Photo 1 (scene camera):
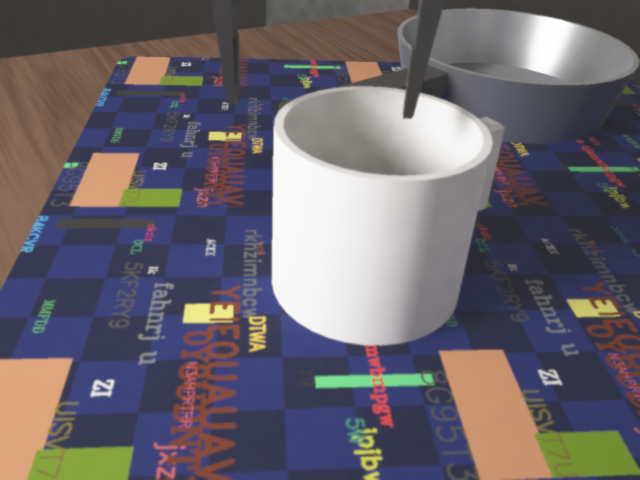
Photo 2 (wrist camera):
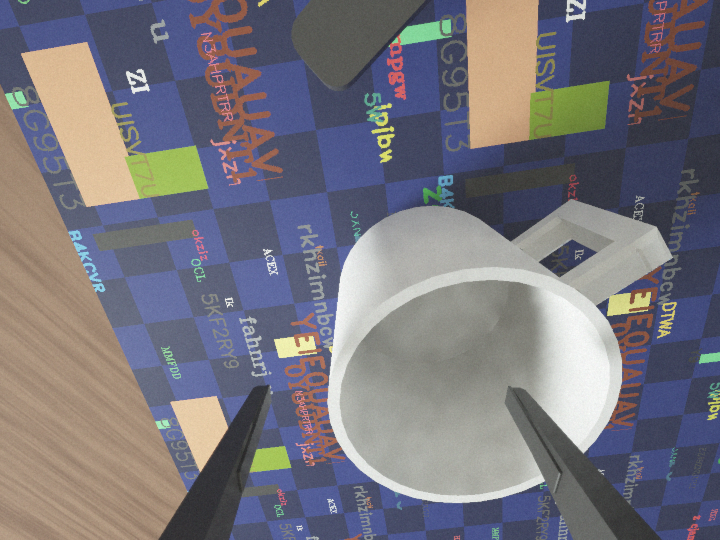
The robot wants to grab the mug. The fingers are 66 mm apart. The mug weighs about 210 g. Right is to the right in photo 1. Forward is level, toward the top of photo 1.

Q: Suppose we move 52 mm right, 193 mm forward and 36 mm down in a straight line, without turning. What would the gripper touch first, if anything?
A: The mug
